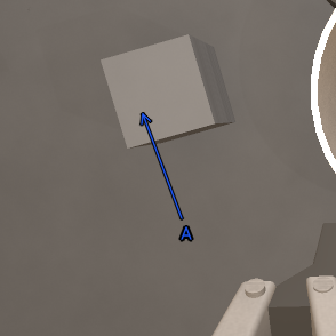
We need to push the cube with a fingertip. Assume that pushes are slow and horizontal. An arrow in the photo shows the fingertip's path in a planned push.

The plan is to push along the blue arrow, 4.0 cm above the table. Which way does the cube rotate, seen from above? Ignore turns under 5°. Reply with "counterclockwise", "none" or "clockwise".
clockwise
